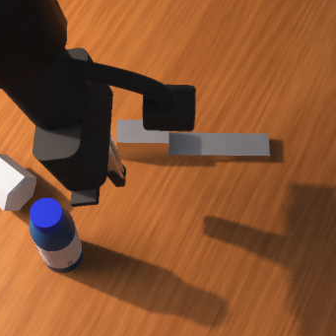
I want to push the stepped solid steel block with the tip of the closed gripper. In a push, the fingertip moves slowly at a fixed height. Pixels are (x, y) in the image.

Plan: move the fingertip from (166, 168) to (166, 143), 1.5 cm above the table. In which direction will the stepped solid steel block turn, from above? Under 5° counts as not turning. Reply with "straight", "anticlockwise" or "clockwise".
clockwise
